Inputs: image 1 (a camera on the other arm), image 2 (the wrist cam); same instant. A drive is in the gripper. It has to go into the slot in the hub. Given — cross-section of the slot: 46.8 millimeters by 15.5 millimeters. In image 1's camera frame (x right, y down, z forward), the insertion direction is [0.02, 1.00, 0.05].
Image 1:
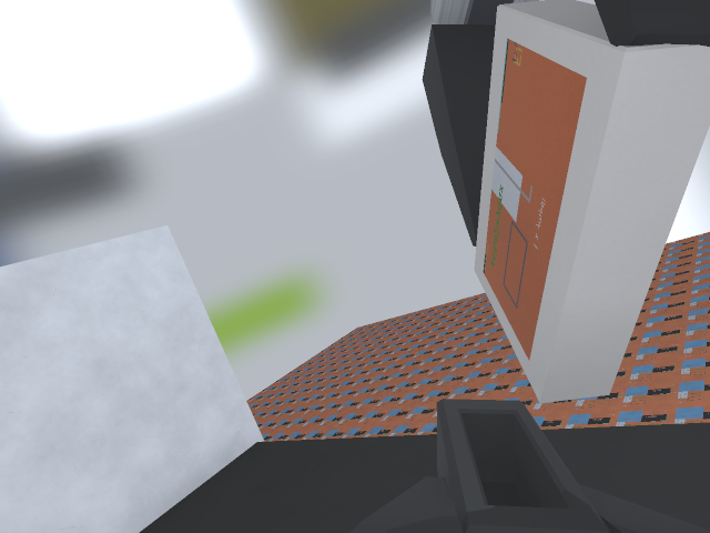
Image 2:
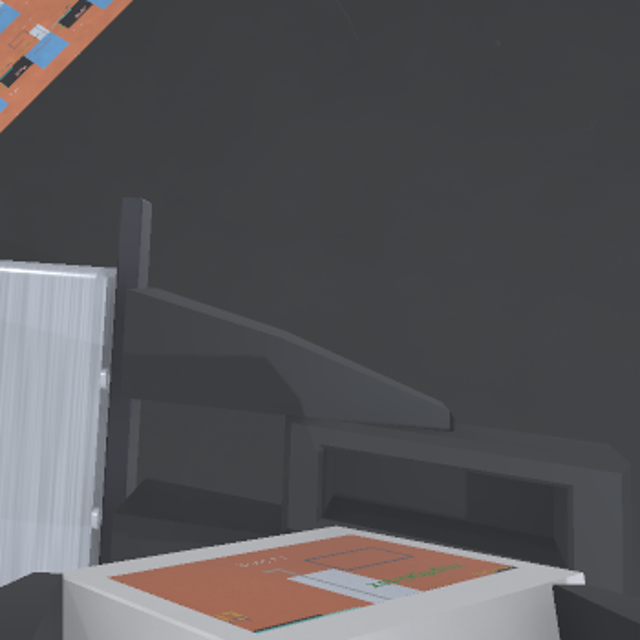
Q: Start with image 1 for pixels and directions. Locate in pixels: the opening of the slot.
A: [504, 447]
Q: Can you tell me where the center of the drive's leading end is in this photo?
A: [530, 323]
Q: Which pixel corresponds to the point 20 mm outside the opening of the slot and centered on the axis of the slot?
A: [504, 366]
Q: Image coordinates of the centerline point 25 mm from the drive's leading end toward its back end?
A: [546, 237]
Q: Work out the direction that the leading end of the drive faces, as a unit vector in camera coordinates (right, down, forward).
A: [0.07, 0.81, 0.57]
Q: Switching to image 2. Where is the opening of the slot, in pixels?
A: [436, 505]
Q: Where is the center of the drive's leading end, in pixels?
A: [449, 590]
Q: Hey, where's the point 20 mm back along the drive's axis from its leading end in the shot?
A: [376, 609]
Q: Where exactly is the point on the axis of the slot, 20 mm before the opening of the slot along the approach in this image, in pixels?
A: [436, 531]
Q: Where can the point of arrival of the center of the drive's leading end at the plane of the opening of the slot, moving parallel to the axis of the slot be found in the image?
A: [448, 539]
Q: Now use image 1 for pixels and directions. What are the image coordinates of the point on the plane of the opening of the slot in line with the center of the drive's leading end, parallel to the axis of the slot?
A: [529, 444]
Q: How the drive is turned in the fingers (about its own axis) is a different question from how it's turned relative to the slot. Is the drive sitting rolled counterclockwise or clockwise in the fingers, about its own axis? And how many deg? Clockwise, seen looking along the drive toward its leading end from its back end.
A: 1 degree counterclockwise
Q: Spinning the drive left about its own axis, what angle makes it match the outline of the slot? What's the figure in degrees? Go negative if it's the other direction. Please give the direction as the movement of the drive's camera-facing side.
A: +9
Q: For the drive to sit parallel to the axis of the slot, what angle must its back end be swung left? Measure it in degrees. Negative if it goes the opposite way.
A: +7
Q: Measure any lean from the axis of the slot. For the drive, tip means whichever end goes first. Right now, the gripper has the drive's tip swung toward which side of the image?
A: Left
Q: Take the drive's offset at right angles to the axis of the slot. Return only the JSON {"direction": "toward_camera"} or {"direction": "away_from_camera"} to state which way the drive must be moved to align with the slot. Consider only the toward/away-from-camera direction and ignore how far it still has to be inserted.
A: {"direction": "toward_camera"}
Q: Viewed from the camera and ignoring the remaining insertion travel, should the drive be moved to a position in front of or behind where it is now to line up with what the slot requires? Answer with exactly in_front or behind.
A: in_front
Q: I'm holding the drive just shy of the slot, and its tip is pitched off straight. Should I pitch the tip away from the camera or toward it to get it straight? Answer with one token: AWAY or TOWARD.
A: TOWARD
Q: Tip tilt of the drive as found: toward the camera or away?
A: As found, the tip is tilted 32° away from the camera.
